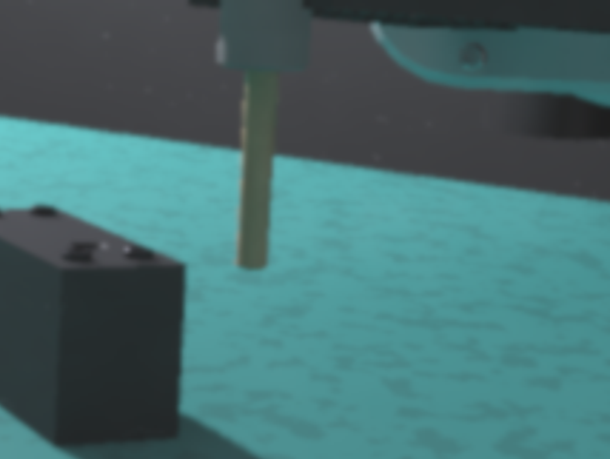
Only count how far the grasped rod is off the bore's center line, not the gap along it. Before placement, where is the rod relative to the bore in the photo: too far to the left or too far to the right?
It's too far to the right.
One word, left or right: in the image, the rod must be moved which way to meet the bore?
left
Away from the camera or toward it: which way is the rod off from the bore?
toward
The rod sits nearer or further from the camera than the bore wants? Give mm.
Nearer, 14.2 mm.
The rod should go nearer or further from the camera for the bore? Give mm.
Further, 14.2 mm.
